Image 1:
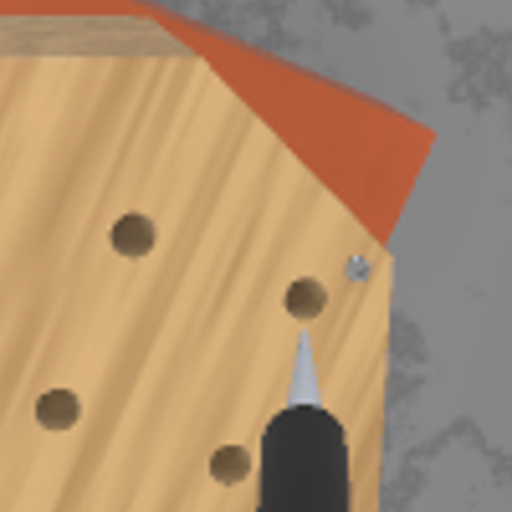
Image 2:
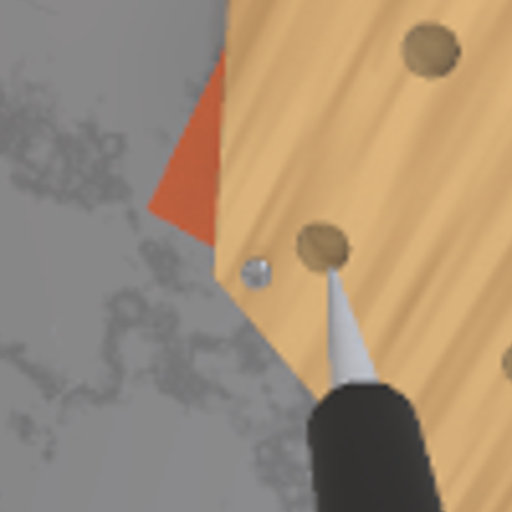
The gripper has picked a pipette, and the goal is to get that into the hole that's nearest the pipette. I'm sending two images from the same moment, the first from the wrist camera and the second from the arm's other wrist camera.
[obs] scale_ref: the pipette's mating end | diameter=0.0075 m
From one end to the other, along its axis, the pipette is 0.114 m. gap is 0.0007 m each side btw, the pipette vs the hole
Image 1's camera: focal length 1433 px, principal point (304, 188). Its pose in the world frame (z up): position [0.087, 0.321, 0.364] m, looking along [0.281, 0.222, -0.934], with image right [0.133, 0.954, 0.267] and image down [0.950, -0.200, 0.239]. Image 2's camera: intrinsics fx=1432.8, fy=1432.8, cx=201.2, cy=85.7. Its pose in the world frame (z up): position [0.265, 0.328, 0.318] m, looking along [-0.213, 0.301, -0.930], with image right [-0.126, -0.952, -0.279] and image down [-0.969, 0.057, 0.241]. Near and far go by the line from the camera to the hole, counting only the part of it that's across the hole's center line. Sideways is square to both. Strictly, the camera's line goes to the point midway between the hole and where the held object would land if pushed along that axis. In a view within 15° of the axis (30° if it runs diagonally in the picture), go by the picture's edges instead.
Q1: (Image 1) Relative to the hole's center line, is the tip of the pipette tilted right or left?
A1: right
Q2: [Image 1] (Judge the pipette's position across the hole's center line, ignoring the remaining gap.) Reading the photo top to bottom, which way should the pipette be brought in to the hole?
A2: Toward the top
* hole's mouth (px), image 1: (305, 298)
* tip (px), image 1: (304, 333)
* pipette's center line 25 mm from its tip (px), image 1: (304, 384)
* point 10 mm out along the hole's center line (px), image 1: (319, 315)
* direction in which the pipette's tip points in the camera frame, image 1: [0.00, -0.25, 0.97]
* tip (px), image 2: (331, 272)
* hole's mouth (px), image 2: (322, 248)
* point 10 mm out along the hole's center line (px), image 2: (309, 270)
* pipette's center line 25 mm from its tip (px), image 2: (345, 342)
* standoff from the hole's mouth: 14 mm
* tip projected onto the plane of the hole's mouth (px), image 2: (349, 239)
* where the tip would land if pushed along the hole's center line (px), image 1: (284, 309)
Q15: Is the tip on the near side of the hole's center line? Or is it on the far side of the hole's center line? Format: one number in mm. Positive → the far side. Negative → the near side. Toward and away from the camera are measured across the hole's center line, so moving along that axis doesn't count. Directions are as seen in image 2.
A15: -4
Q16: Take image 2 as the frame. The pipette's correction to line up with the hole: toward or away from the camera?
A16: Away
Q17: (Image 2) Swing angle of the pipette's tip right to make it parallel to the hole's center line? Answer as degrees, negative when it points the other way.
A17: 14
